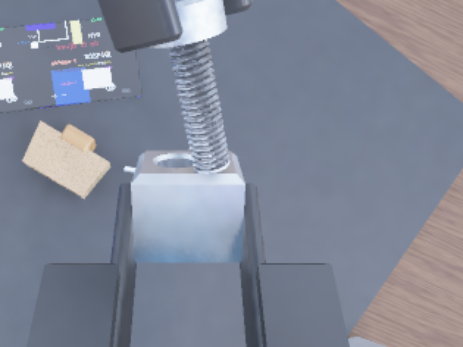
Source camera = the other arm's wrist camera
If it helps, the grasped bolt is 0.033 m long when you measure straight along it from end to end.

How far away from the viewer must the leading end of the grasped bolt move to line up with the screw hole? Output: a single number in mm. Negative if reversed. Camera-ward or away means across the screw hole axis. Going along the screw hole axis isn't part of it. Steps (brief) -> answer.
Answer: Tip at [212, 166], screw hole at [177, 160]
Gap along the axis ≈ 0.9 mm
Pushed straight in, it lands at [211, 170]
Its miss has a component of 9.9 px toward the viewer
Scale that way ≈ 1.39 px/mm
Offset = 9.9 / 1.39 = 7.1 mm
So: +7.1
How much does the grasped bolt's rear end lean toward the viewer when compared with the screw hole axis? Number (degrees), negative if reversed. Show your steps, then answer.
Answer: If it were straight, the grasped bolt would be seen about 72° from end-on
It's seen about 66° from end-on
Its rear end leans 72 - 66 = 6° toward the viewer, so its tip points away from the viewer
So: +6
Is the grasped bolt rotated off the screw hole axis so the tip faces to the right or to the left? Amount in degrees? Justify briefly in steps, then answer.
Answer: Tip at [212, 166]
30 mm back along its center line: [182, 16]
If it were straight, that would be at [215, 11]
The difference has a component of 32.8 px to the left
At about 5.44 px/mm, that's 32.8 / 5.44 = 6.0 mm
Its rear end leans asin(6.0 / 30) = 12° that way, so its tip points to the right
So: 12 degrees right
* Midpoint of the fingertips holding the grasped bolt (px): [185, 31]
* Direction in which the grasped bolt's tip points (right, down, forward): [0.20, 0.83, 0.52]
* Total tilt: 13 degrees
